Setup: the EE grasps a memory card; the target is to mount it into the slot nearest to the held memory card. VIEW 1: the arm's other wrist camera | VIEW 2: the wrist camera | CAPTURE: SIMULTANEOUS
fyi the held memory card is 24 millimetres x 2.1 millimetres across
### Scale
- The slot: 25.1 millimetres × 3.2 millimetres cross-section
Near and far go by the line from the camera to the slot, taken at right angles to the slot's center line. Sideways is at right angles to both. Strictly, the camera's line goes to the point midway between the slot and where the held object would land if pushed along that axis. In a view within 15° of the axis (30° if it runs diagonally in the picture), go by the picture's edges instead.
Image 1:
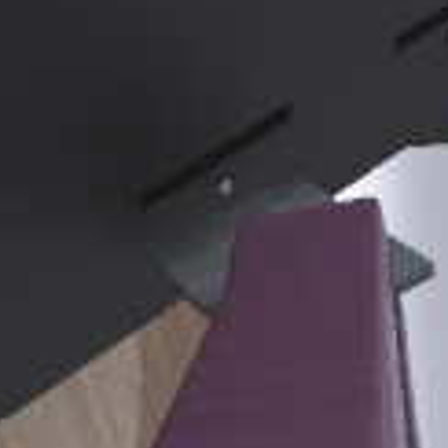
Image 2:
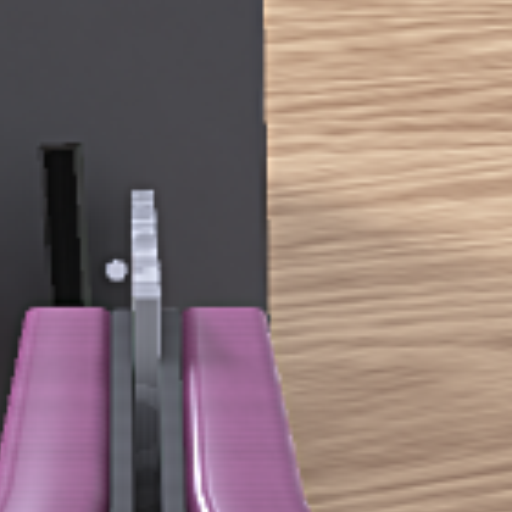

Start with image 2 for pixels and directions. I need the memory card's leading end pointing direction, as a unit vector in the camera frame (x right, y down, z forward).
[0.00, -0.40, 0.92]
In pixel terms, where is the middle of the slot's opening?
(68, 275)
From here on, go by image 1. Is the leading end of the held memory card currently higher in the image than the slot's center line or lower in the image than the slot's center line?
lower
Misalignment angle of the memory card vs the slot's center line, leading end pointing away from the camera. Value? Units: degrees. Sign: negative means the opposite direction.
20
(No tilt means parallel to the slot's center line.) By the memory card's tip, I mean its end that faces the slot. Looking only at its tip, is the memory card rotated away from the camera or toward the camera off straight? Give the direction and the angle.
Away from the camera, 20°
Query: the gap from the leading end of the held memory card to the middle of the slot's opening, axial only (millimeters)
4 mm
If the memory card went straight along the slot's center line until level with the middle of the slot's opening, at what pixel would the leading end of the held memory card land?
(208, 204)
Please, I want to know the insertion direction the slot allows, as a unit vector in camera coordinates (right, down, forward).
[-0.67, -0.56, 0.49]
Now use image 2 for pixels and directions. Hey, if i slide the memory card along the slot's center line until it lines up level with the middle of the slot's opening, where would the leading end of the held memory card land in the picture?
(130, 298)
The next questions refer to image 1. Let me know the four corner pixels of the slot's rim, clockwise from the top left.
(142, 197), (290, 105), (291, 123), (146, 214)
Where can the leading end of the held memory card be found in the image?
(224, 218)
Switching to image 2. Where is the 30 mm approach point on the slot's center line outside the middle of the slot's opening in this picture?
(167, 335)
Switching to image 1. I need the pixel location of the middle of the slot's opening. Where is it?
(220, 159)
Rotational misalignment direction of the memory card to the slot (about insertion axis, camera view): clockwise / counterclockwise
clockwise
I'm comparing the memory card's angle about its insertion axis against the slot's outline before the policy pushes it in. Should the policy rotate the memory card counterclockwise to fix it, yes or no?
Yes.
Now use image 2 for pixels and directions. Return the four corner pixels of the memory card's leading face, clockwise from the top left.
(131, 188), (152, 188), (151, 413), (130, 413)
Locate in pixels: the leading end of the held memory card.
(141, 304)
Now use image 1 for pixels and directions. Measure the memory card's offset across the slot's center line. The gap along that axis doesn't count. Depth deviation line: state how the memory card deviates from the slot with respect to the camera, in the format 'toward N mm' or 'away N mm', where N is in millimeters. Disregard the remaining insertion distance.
away 4 mm
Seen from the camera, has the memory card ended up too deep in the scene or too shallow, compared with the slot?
Too deep
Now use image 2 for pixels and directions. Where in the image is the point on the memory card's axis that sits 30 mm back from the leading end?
(145, 427)
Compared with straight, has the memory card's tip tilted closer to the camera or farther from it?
Farther from the camera.
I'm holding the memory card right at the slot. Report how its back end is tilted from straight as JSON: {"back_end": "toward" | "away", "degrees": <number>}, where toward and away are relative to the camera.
{"back_end": "toward", "degrees": 11}
